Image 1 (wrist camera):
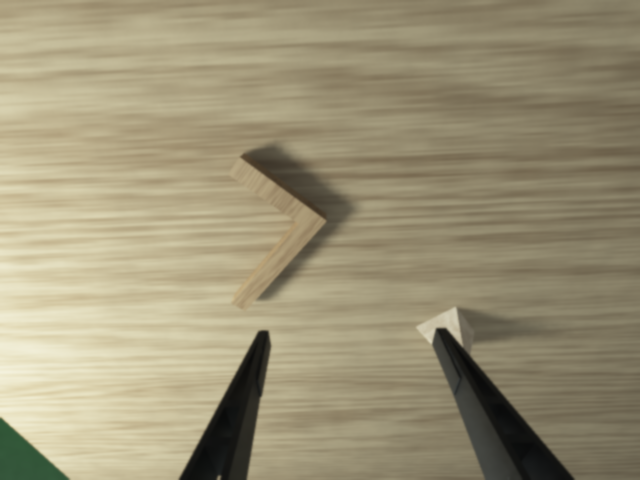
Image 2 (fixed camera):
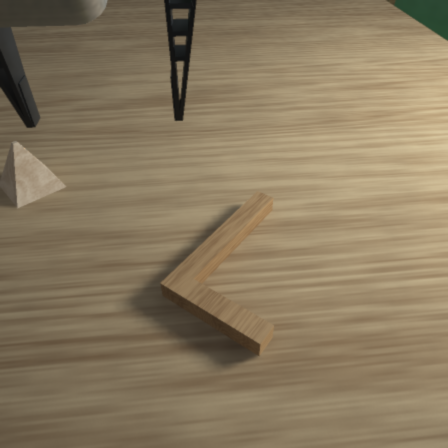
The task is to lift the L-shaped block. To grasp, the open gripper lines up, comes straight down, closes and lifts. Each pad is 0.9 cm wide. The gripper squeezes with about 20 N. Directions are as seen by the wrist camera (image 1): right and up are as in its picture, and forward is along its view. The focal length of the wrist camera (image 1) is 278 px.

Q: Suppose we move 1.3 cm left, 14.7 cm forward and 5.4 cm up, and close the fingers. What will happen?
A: It's held firmly, and lifts cleanly.

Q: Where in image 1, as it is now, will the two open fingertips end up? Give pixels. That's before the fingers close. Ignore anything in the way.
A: (284, 222) and (353, 221)

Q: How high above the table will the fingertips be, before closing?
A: 0.8 cm

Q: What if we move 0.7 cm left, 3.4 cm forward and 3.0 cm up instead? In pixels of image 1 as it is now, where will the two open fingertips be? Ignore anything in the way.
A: (268, 255) and (392, 252)

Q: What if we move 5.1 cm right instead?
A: (402, 338) and (566, 335)

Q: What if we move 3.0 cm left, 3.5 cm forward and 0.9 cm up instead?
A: (224, 296) and (347, 294)

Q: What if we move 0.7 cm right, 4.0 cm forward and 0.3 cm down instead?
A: (297, 316) and (415, 314)

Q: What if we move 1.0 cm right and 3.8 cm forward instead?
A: (302, 312) and (422, 310)

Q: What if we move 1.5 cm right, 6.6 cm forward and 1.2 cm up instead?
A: (312, 281) and (413, 279)
